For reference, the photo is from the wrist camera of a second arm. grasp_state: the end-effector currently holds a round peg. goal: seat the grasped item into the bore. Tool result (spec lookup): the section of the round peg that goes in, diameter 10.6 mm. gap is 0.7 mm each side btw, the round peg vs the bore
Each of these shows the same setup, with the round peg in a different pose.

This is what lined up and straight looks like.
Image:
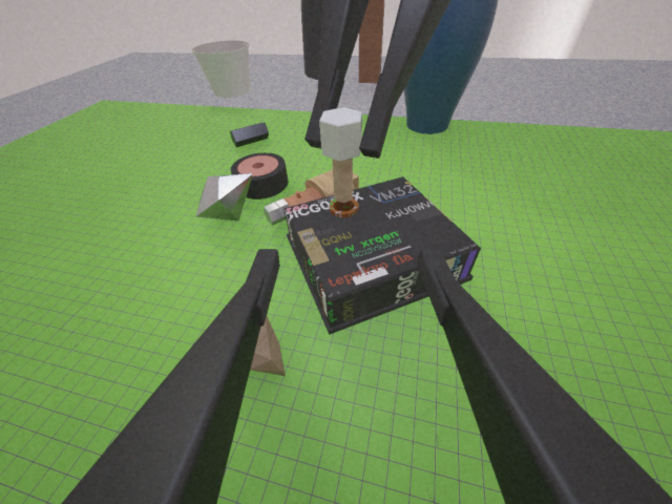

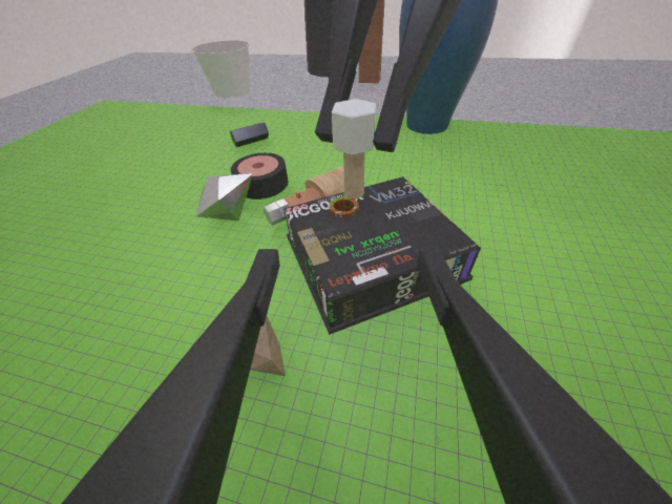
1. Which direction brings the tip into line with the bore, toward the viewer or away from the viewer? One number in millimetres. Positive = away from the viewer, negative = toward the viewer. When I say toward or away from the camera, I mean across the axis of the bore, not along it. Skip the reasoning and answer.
4.3
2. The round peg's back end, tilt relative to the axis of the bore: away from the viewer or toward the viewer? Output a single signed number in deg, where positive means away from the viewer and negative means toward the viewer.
0
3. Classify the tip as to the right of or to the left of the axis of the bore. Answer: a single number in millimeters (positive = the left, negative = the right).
-5.9
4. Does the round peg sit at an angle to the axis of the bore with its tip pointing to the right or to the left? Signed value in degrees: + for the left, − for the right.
0
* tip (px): [354, 195]
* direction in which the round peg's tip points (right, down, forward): [0.04, 0.70, 0.71]

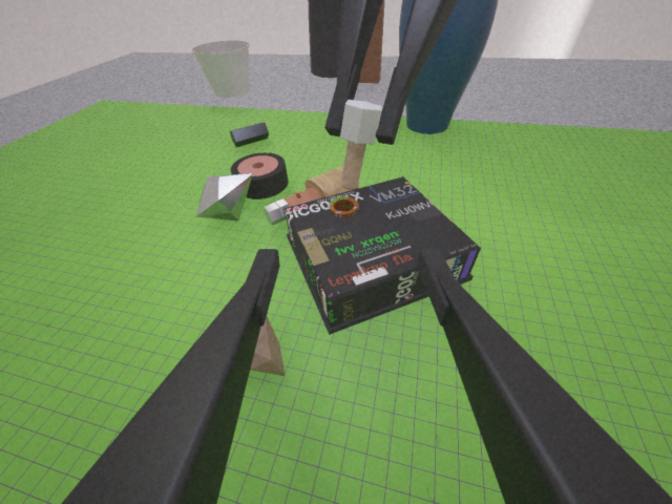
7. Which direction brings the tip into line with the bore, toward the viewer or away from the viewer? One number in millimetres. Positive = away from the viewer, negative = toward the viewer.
-13.9
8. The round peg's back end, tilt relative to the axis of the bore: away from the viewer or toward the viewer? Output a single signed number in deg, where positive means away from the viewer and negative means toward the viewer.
10
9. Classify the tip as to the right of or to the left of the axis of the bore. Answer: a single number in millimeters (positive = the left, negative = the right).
-3.2
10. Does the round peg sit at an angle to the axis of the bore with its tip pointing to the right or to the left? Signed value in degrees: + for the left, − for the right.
11
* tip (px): [348, 186]
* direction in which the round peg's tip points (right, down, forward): [-0.15, 0.80, 0.58]

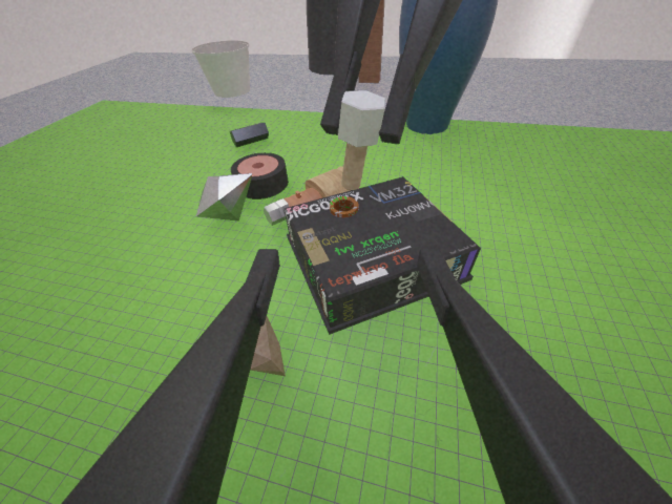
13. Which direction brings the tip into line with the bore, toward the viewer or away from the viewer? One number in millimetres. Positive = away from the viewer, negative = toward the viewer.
-0.3
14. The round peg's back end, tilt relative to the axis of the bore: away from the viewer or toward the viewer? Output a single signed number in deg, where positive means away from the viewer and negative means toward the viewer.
-3
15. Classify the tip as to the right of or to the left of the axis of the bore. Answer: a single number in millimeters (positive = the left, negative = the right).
-4.0
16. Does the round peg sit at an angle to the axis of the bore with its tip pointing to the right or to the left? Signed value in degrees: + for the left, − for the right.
8
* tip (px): [350, 185]
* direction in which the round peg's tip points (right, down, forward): [-0.10, 0.66, 0.74]

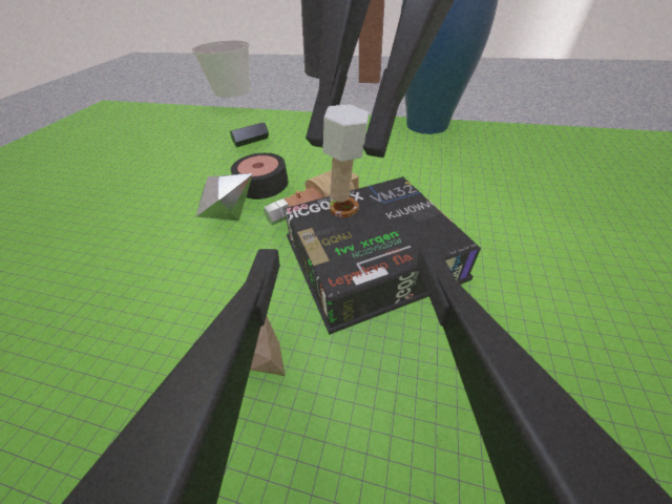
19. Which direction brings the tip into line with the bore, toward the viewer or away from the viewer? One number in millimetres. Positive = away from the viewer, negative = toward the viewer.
4.3
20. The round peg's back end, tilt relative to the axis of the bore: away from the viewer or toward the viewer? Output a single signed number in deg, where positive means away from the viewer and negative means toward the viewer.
-3
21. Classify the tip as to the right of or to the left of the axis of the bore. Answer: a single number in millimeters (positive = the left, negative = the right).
2.4
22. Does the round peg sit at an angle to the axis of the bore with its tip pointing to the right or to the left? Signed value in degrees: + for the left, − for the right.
6
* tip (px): [339, 197]
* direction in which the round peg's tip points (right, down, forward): [-0.07, 0.66, 0.74]

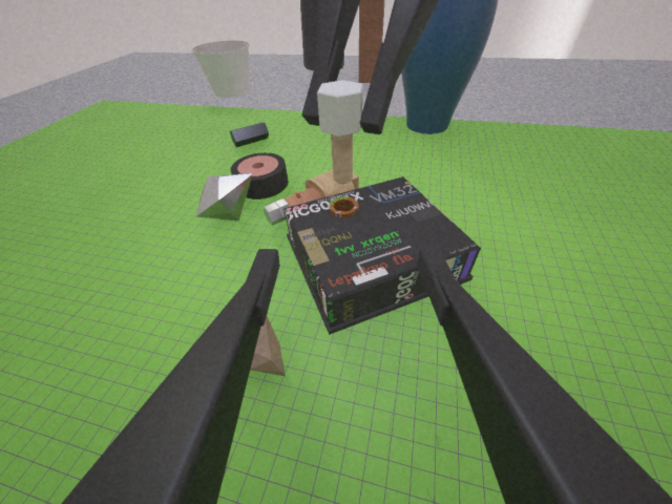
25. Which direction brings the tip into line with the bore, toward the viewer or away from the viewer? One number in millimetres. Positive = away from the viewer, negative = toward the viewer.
0.0
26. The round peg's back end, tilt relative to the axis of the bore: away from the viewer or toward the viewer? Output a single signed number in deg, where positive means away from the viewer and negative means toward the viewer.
0
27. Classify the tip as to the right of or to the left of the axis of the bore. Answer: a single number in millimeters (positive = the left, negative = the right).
0.0
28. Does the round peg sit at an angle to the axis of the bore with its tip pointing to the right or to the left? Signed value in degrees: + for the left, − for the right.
0
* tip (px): [343, 180]
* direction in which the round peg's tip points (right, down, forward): [0.04, 0.70, 0.71]

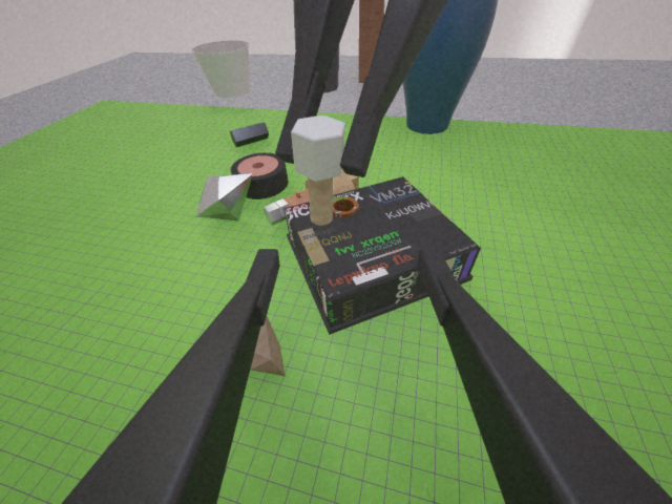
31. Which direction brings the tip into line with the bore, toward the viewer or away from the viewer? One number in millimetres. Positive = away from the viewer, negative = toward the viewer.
27.9
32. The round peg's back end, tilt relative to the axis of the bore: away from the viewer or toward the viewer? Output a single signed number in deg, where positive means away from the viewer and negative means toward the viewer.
-2
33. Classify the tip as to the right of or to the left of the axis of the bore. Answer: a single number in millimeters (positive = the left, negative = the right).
12.1
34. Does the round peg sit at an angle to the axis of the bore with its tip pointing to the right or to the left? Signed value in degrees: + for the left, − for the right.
3
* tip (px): [321, 220]
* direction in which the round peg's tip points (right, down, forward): [-0.01, 0.69, 0.73]

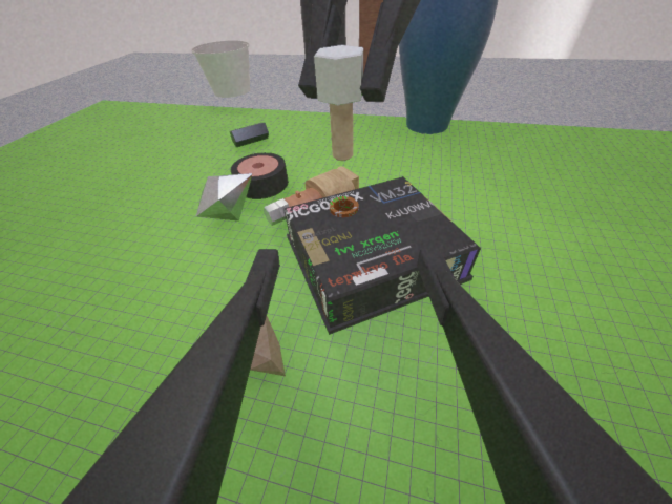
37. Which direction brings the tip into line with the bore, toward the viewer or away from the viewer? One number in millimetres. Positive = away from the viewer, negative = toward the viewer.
0.1
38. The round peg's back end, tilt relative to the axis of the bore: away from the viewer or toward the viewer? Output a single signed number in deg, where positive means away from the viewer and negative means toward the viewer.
0
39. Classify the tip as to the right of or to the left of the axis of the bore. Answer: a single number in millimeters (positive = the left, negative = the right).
-0.3
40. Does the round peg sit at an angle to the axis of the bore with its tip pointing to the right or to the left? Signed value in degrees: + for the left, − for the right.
0
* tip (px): [343, 157]
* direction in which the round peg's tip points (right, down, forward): [0.05, 0.71, 0.71]
